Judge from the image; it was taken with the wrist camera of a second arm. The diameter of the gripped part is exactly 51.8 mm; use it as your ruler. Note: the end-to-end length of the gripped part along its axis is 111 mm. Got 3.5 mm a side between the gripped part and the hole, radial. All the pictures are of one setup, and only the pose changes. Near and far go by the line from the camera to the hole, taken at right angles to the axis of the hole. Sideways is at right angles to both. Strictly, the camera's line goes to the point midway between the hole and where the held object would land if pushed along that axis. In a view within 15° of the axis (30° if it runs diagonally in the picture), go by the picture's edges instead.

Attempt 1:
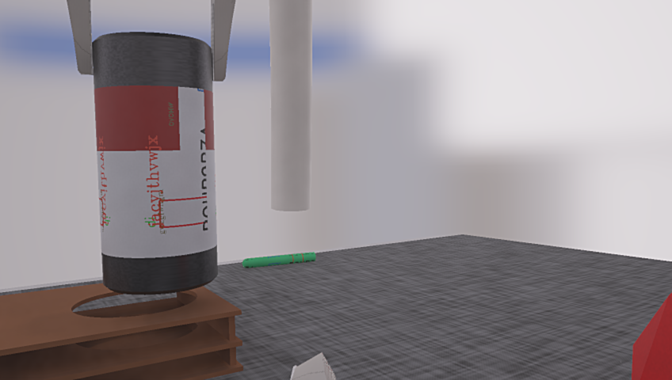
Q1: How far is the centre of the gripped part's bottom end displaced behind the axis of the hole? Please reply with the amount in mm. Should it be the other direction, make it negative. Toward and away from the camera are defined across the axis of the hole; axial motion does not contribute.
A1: -18
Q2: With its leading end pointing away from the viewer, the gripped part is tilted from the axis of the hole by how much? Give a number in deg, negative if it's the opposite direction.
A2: 2
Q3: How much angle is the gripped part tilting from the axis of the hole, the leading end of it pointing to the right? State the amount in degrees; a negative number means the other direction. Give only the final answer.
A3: 0
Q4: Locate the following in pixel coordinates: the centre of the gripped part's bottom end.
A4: [162, 281]
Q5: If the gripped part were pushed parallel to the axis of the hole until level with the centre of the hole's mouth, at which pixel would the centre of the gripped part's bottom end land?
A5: [163, 306]
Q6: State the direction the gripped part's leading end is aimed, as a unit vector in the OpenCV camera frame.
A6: [0.01, 1.00, 0.08]

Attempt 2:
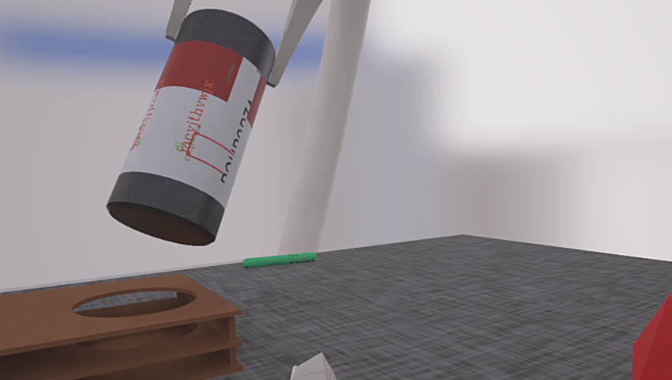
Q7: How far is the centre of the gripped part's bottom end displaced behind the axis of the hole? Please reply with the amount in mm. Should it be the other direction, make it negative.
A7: -19
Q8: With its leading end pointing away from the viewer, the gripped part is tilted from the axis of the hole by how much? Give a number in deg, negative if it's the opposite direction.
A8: -19
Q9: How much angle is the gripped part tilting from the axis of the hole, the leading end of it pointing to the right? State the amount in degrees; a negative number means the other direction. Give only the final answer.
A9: -22
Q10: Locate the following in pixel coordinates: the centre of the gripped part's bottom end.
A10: [160, 228]
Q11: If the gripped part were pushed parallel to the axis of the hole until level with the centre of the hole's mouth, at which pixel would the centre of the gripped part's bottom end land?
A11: [163, 307]
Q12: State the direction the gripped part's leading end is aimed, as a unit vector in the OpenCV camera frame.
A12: [-0.22, 0.90, -0.37]

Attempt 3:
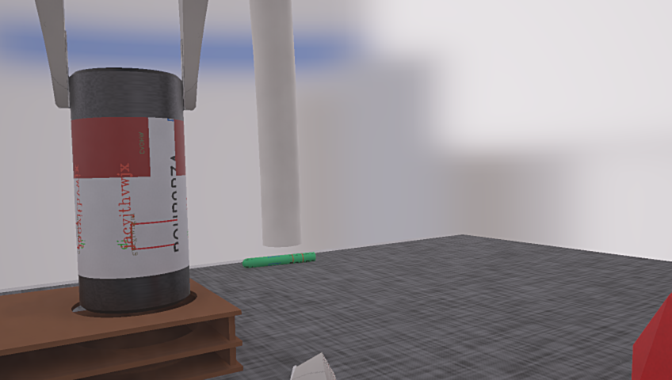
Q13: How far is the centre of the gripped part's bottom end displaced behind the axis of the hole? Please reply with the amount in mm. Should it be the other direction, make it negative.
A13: 0
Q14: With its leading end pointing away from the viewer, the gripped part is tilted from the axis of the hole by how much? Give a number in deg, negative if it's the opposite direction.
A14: 0
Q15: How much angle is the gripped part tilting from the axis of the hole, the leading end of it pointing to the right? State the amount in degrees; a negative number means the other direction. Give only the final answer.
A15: 0
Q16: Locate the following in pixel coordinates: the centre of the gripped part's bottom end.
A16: [137, 300]
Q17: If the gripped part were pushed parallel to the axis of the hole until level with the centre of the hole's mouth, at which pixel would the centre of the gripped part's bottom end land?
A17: [137, 301]
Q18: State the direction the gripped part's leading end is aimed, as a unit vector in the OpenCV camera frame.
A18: [0.03, 1.00, 0.05]

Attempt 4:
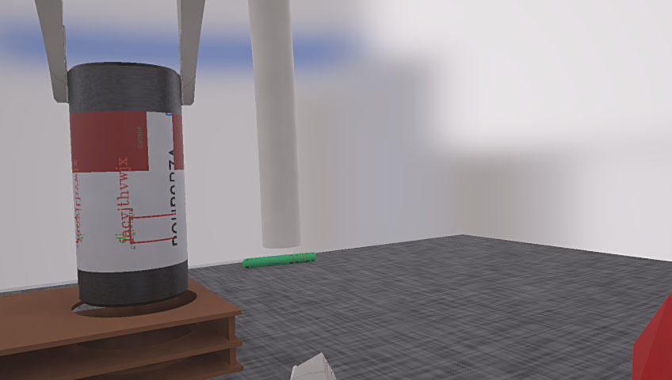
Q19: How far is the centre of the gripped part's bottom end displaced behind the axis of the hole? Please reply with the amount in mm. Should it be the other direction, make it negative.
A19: 1
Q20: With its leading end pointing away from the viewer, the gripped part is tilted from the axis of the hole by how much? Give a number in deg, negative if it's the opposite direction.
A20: 0
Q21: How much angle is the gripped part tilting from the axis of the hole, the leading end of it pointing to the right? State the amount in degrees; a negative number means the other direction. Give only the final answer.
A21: 0
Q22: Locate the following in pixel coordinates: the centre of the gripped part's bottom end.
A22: [135, 294]
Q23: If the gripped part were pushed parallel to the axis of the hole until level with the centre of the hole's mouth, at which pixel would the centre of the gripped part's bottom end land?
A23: [135, 300]
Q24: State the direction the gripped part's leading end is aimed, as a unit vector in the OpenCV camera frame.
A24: [0.03, 1.00, 0.05]
